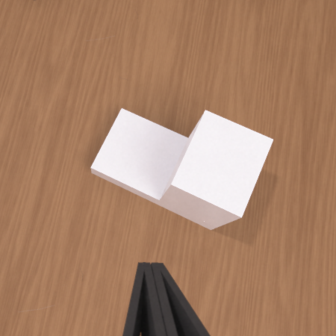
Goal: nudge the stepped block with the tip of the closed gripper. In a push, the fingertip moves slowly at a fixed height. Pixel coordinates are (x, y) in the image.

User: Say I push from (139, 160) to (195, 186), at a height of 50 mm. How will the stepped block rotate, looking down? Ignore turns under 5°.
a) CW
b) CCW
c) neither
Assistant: b
